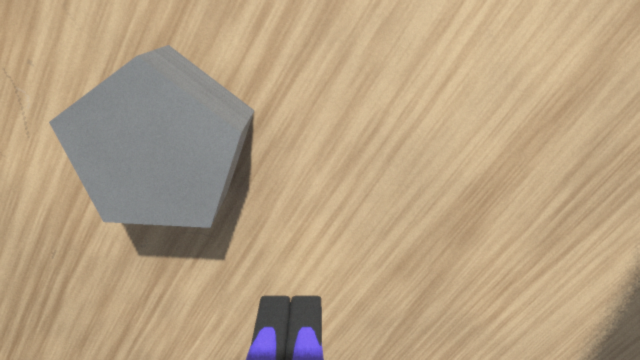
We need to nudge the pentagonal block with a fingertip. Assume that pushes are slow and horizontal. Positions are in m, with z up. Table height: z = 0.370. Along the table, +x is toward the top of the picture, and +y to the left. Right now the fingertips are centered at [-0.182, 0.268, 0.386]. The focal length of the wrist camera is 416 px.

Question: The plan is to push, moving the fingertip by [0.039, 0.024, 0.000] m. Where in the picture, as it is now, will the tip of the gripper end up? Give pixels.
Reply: [198, 195]

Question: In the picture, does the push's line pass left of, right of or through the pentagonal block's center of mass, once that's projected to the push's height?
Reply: Through it

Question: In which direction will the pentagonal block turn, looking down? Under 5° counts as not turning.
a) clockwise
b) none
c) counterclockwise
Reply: b

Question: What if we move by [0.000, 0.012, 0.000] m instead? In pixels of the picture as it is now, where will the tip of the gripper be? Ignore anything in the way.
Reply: [251, 310]

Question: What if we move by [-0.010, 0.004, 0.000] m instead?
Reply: [279, 335]
